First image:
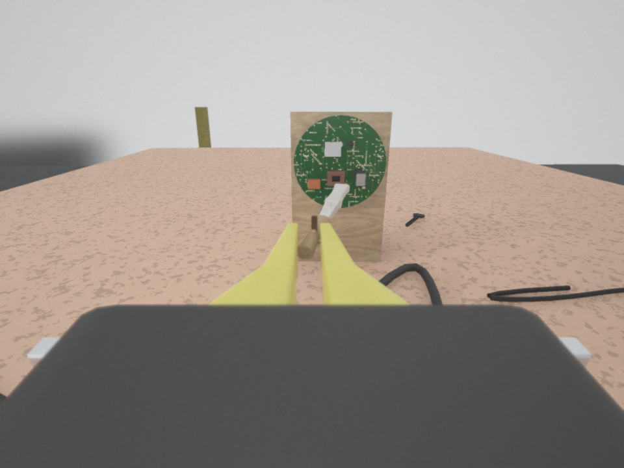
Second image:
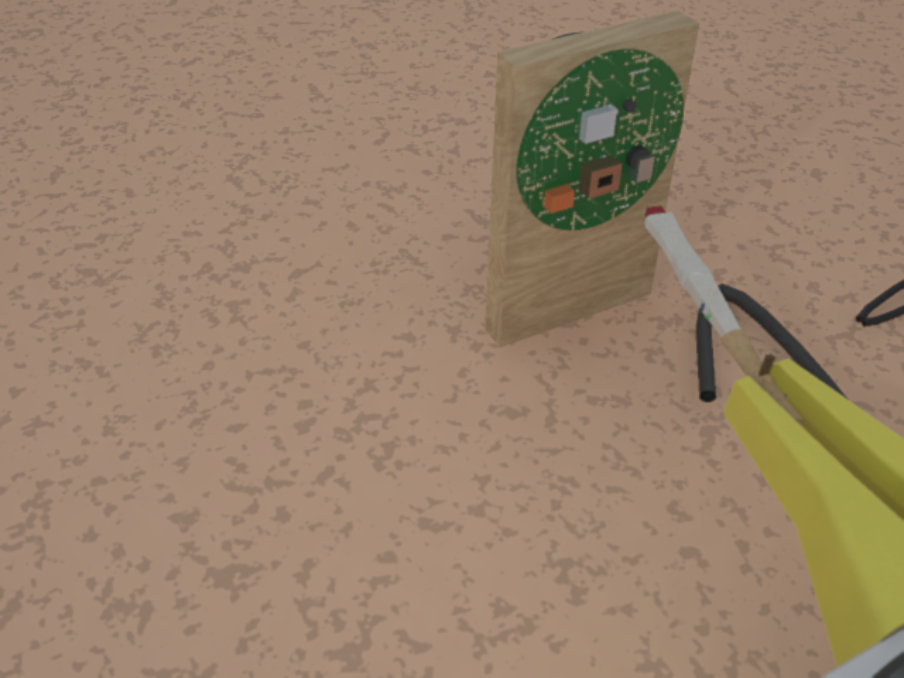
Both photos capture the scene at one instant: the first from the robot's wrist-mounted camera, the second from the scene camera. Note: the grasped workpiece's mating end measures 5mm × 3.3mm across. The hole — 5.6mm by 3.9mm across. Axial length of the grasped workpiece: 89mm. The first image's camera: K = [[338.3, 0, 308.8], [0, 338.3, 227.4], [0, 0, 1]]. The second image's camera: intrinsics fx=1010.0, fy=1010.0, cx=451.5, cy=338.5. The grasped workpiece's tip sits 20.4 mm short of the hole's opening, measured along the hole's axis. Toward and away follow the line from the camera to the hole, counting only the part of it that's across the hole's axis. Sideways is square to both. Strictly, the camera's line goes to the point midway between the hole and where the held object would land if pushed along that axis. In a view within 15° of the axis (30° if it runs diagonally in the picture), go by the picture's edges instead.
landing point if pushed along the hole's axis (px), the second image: (614, 178)
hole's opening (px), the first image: (335, 178)
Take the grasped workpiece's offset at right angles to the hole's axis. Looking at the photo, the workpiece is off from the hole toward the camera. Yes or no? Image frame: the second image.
No
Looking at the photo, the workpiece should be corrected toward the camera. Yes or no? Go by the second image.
Yes
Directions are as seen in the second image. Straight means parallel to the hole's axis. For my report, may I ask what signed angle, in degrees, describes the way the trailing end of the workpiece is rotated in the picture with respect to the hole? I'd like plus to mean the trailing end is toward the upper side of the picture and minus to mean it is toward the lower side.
-12.5°
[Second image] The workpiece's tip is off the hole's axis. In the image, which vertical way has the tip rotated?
Up
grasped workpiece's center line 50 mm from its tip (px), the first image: (325, 215)
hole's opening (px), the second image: (605, 181)
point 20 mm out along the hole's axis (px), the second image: (642, 212)
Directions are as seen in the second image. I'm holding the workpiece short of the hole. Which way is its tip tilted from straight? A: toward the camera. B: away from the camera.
B
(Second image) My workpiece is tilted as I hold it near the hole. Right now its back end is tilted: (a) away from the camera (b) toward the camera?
b
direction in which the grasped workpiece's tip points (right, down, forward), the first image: [0.26, -0.40, 0.88]
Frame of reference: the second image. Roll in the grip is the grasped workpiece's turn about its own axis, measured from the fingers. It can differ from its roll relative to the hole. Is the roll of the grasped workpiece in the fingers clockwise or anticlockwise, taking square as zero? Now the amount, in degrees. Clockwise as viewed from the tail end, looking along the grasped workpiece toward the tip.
Unclear from this view: somewhere between 13.0° clockwise and 19.0° anticlockwise. A closer look or another angle would help.
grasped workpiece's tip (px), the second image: (652, 210)
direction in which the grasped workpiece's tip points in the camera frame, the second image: [-0.25, -0.69, 0.67]
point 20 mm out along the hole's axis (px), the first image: (337, 185)
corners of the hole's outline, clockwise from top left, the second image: (598, 178), (613, 173), (611, 184), (597, 188)
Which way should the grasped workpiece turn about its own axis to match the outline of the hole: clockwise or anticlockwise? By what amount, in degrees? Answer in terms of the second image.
Unclear from this view: somewhere between 17.0° clockwise and 15.0° anticlockwise. A closer look or another angle would help.
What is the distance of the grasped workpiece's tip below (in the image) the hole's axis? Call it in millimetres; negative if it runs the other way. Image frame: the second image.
-2.4
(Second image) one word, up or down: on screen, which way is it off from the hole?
up
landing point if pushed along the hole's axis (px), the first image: (341, 178)
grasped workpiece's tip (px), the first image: (343, 185)
